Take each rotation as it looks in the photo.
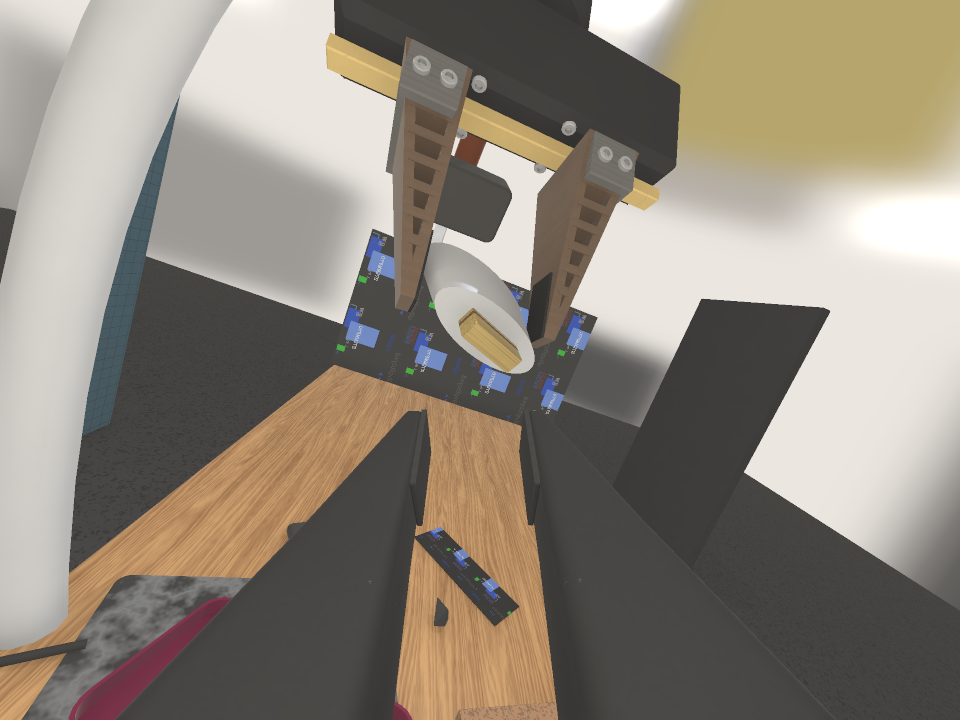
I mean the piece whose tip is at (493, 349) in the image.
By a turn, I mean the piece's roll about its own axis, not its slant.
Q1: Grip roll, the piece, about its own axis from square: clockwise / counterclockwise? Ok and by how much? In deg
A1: 26 deg clockwise
